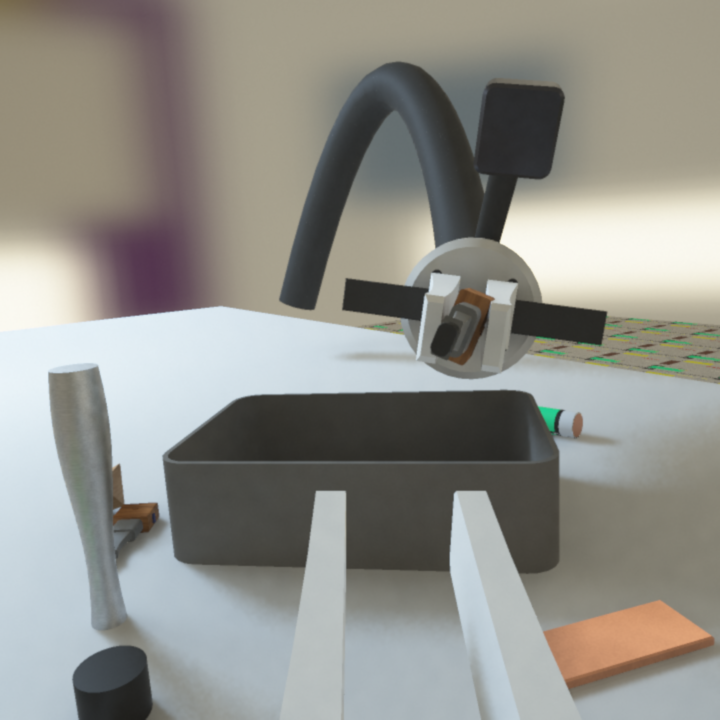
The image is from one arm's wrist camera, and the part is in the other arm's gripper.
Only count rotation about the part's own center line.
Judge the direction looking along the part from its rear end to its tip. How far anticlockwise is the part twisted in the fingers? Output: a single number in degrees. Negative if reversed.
14
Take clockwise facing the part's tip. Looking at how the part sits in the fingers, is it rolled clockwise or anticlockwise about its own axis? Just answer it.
clockwise
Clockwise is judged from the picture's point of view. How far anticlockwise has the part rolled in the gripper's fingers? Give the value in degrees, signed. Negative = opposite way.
-14
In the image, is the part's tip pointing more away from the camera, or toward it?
toward
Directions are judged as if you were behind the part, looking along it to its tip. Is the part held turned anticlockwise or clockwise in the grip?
anticlockwise
